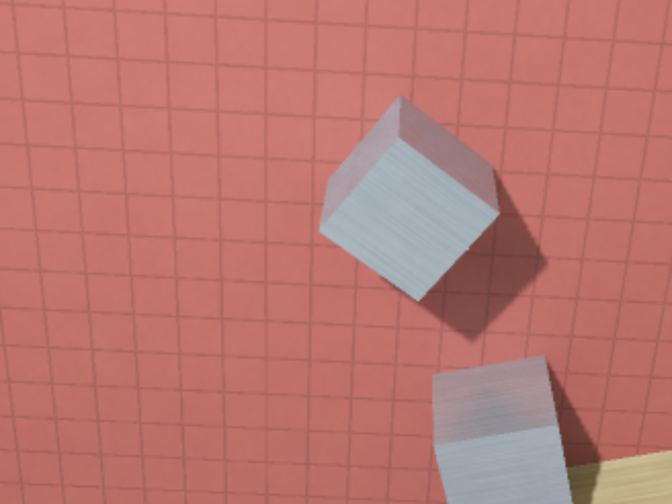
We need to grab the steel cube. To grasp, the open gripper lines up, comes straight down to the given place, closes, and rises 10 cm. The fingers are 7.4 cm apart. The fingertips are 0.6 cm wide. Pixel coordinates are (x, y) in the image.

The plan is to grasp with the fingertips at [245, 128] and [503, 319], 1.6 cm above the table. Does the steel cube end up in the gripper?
Yes.
